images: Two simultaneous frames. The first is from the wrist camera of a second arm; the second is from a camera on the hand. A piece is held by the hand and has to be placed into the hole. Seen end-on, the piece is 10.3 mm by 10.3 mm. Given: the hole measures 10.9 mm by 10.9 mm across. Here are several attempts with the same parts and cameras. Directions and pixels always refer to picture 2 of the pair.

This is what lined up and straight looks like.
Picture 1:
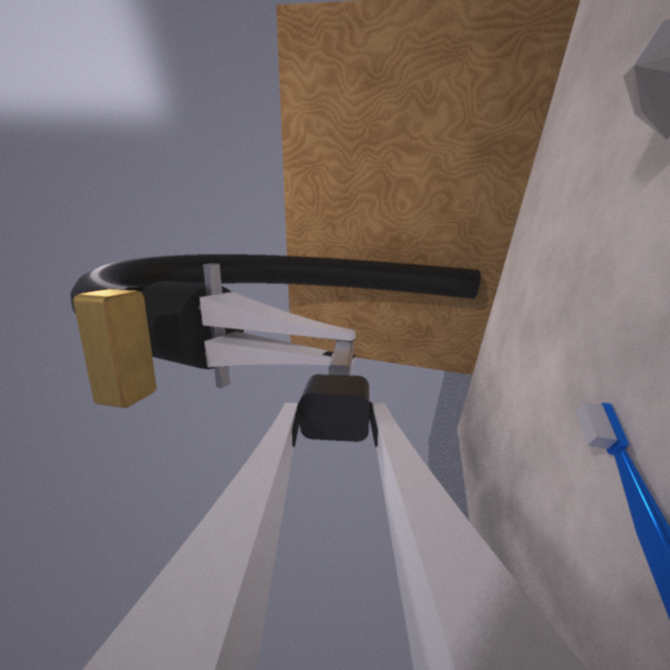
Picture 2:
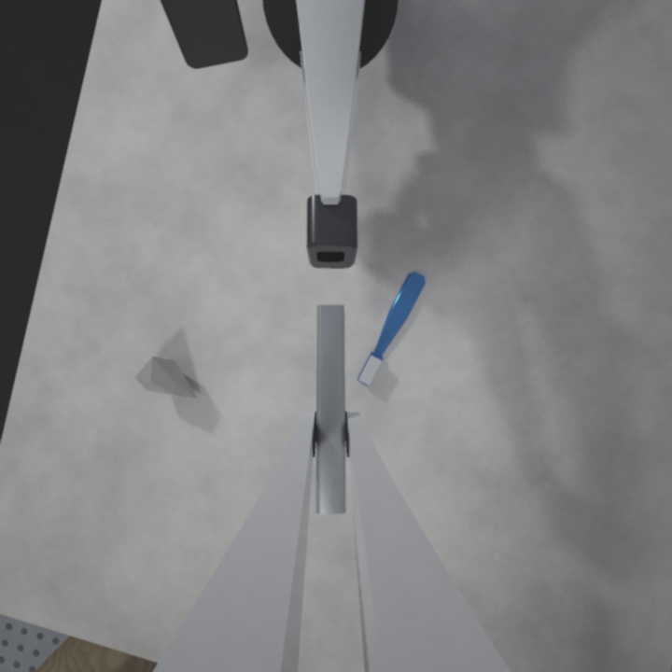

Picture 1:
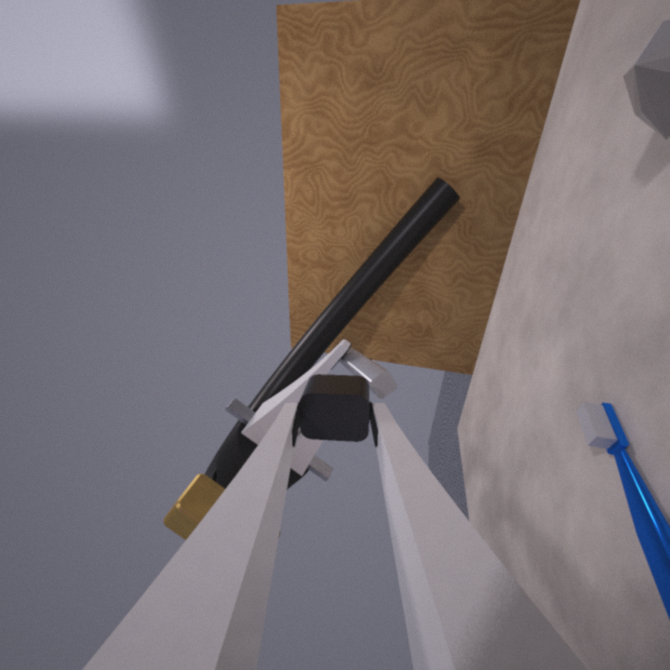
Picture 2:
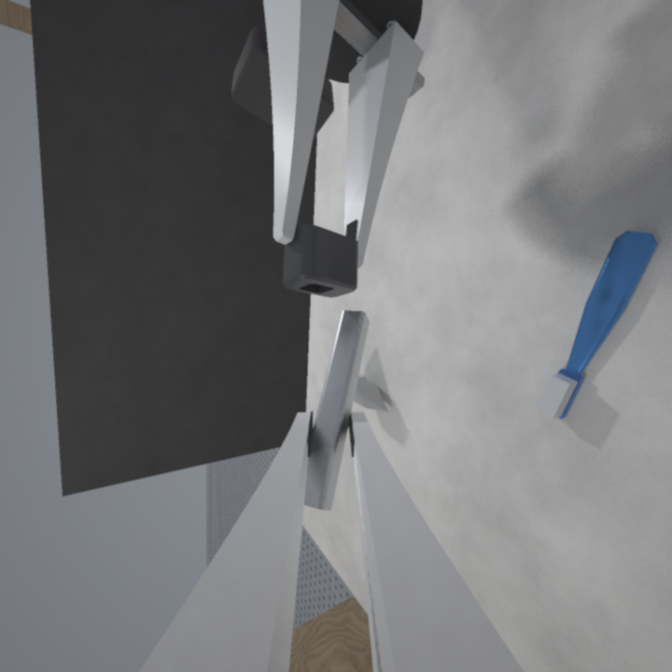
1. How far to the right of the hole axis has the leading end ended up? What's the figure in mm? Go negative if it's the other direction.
15.9
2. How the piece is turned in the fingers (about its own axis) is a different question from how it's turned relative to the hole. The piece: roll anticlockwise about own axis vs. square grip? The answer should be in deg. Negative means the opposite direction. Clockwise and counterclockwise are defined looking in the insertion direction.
20
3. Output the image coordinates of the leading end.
(355, 317)
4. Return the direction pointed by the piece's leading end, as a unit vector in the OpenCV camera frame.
[0.22, -0.89, 0.40]

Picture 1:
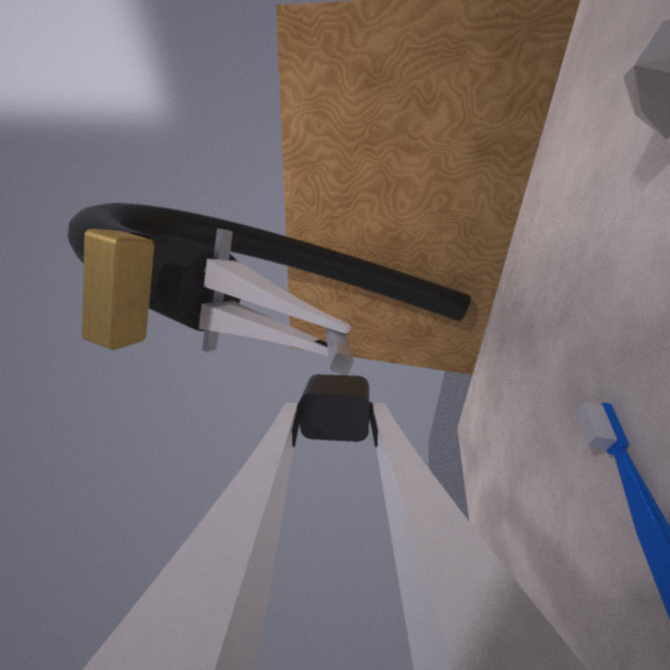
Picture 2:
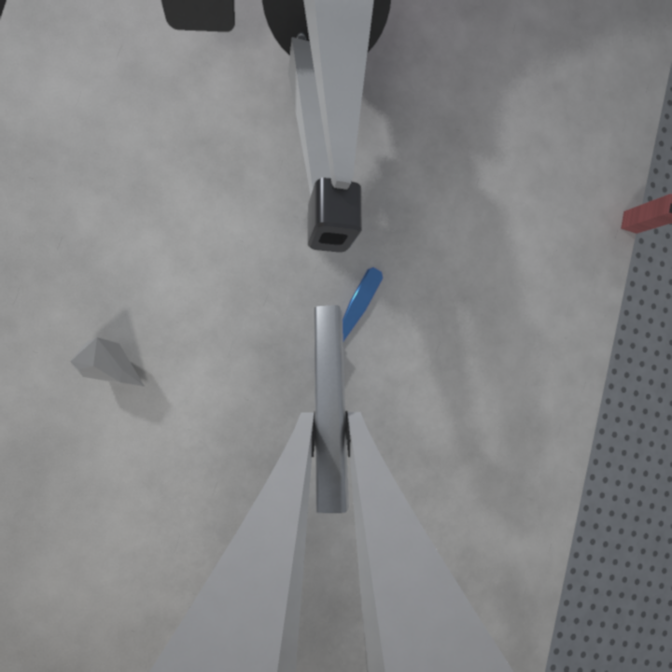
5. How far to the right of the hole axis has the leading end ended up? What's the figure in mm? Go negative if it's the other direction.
-1.9
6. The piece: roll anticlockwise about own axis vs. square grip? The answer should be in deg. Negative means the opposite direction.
9
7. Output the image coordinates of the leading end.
(328, 310)
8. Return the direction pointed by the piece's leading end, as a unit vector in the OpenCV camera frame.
[-0.03, -0.96, 0.28]

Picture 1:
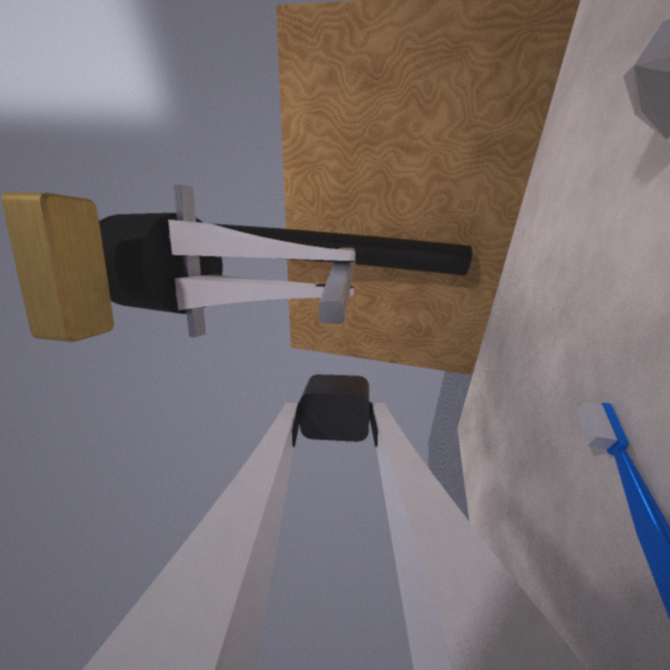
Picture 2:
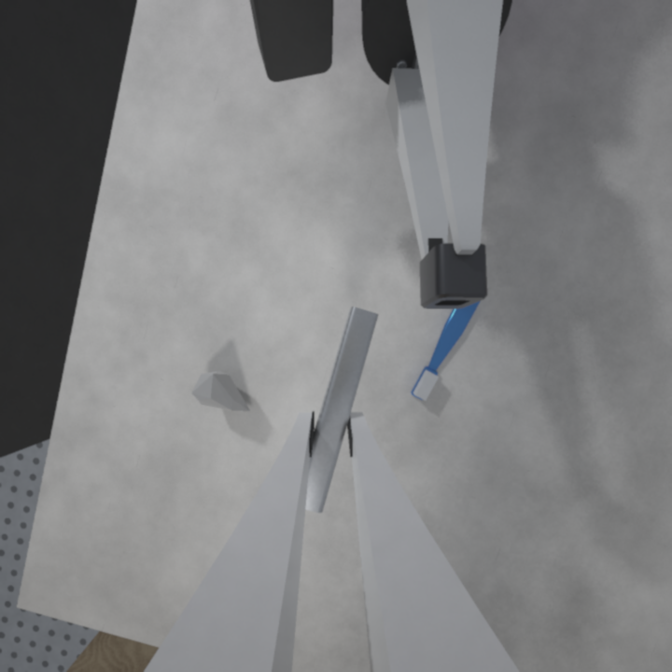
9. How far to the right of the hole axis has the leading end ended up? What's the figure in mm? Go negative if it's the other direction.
-32.4
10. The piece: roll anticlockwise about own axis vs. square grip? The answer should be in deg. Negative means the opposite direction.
-3
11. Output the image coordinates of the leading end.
(363, 311)
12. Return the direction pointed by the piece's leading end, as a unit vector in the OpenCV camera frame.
[0.28, -0.96, 0.07]

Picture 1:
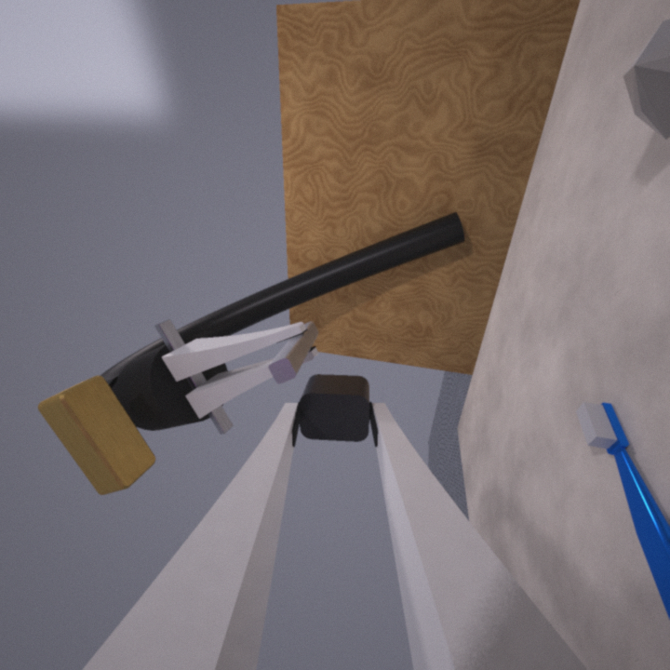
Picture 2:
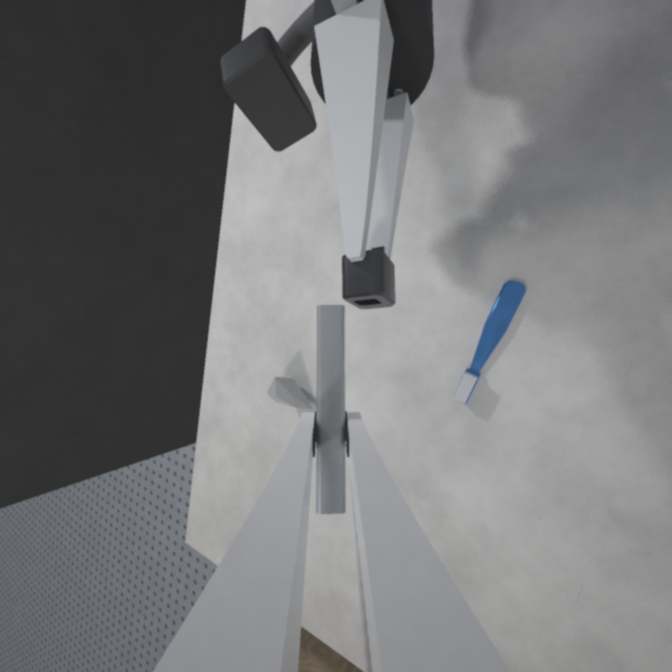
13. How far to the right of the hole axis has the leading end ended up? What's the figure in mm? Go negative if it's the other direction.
-15.1
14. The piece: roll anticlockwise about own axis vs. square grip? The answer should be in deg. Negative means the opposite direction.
0
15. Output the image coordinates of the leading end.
(330, 307)
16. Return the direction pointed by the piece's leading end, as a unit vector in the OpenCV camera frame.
[0.00, -0.99, 0.14]

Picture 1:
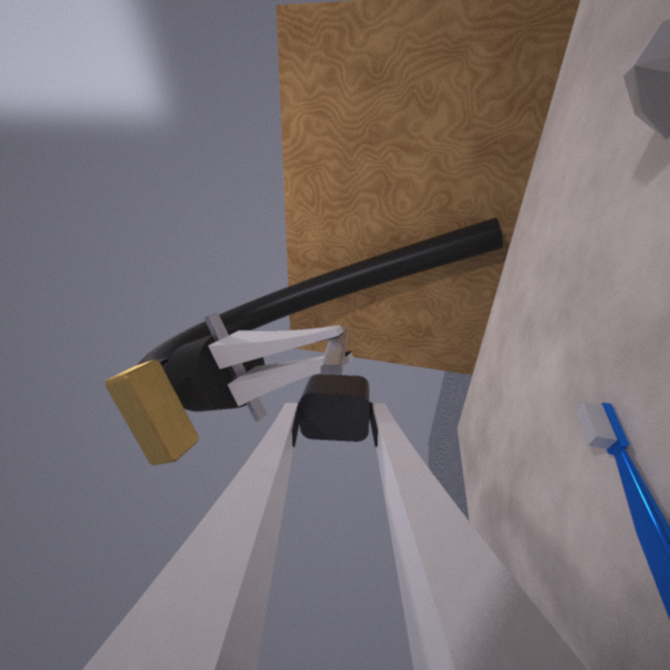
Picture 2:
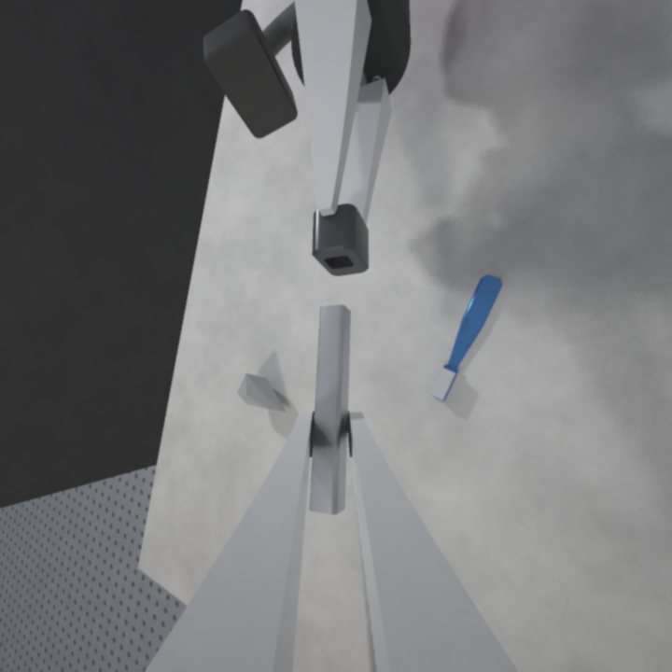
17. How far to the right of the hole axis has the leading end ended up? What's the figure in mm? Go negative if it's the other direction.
-1.0
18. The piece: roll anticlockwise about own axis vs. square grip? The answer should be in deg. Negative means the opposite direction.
23
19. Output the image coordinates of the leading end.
(335, 309)
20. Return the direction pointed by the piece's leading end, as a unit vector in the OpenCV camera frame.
[0.04, -0.97, 0.24]
